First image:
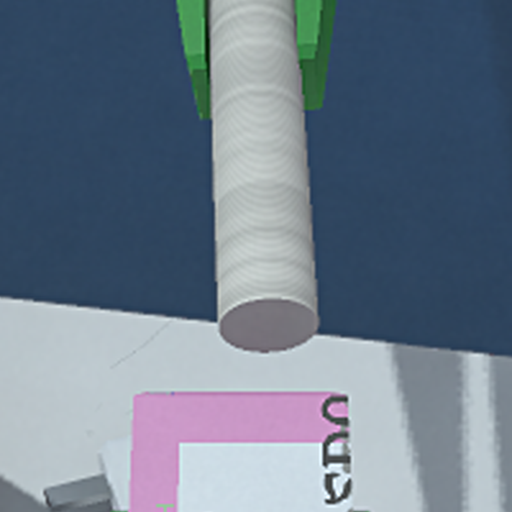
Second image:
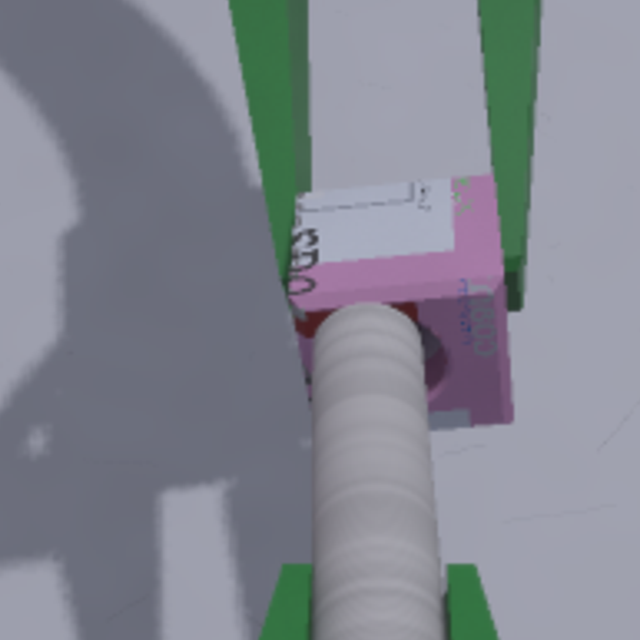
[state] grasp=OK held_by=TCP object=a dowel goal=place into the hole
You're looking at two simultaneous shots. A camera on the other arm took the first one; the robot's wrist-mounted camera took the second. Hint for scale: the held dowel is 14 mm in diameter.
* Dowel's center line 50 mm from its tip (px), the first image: [254, 50]
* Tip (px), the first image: [268, 326]
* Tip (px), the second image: [367, 349]
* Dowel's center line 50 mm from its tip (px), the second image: [378, 622]

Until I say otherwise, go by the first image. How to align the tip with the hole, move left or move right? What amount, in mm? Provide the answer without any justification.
Left, 3 mm

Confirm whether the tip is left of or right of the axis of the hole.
Right
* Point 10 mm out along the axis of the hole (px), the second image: [395, 411]

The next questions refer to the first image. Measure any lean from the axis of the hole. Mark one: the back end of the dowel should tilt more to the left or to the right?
right

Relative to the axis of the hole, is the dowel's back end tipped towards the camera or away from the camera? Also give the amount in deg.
Towards, 2 deg
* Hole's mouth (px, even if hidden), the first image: [250, 428]

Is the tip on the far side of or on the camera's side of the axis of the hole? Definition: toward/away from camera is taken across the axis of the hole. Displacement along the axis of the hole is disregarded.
Camera's side

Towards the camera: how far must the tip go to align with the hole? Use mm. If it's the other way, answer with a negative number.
-10
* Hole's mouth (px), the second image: [395, 365]
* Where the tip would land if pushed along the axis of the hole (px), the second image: [368, 303]
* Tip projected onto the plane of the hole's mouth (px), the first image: [269, 390]
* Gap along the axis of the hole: 10 mm

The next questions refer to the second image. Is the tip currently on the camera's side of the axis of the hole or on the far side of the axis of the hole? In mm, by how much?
Camera's side, 10 mm

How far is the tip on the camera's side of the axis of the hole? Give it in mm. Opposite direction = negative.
+10
